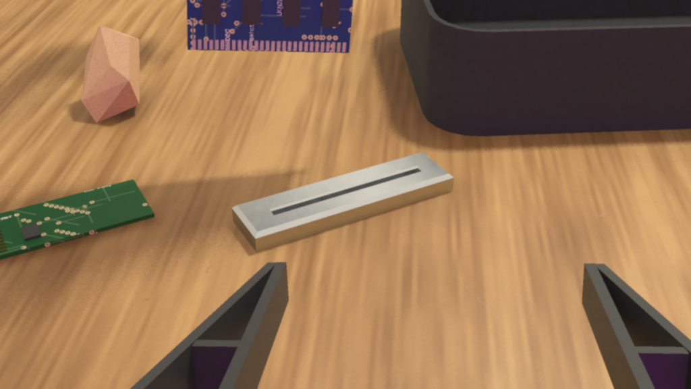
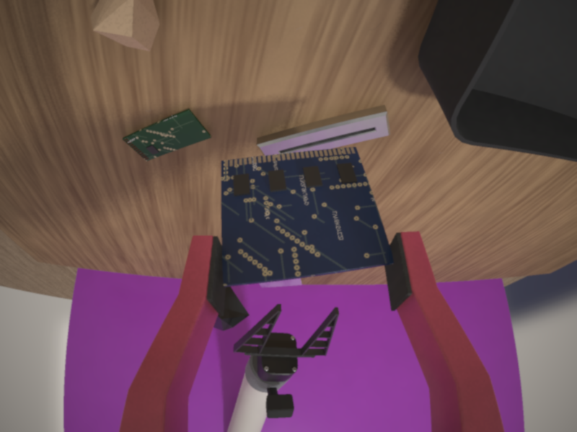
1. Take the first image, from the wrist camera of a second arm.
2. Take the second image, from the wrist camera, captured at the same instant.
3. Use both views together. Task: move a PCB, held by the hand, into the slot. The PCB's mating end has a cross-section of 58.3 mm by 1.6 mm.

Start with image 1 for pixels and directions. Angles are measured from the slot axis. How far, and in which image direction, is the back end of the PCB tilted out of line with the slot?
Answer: 5° to the right
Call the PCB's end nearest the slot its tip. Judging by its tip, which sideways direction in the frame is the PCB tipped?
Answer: Left
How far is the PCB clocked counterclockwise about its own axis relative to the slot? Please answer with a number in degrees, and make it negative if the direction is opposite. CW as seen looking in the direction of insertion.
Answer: -19
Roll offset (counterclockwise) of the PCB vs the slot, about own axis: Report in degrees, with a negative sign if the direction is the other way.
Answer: -19
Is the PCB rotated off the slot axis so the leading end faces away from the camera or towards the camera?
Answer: towards
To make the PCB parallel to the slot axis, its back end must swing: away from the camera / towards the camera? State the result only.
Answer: towards
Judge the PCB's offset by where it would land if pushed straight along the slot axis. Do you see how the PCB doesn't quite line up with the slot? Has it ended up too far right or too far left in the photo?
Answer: It's ended up too far left.
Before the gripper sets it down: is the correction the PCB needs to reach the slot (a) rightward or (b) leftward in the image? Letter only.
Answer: a
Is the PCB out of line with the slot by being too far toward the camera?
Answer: No
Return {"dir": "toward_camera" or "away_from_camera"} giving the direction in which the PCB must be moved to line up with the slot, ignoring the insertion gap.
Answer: {"dir": "toward_camera"}
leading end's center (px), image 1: (269, 50)
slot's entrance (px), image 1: (349, 189)
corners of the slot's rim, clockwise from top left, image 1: (271, 209), (417, 166), (422, 170), (274, 214)
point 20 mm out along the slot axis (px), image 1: (349, 140)
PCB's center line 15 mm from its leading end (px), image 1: (270, 10)
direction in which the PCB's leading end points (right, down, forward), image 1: [-0.08, 0.88, 0.47]
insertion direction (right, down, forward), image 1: [0.00, 0.84, 0.55]
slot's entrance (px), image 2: (326, 140)
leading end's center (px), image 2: (289, 153)
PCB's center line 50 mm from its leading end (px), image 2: (309, 261)
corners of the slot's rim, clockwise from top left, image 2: (278, 151), (375, 127), (375, 130), (280, 154)
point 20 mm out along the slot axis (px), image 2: (330, 167)
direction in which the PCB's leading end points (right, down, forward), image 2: [-0.13, -0.83, 0.55]
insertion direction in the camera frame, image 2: [-0.04, -0.87, 0.49]
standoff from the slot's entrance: 38.9 mm
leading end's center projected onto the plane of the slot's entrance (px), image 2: (286, 95)
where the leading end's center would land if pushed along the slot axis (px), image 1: (274, 144)
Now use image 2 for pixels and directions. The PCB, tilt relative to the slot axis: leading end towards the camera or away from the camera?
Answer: away
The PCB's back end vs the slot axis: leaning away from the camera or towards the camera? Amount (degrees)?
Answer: towards, 4°
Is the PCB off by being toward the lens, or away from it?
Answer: Toward the lens, 38.6 mm.
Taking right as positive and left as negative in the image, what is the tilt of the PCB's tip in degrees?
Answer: -6°
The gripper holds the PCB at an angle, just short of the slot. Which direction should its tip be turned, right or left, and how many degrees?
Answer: Right, 6 degrees
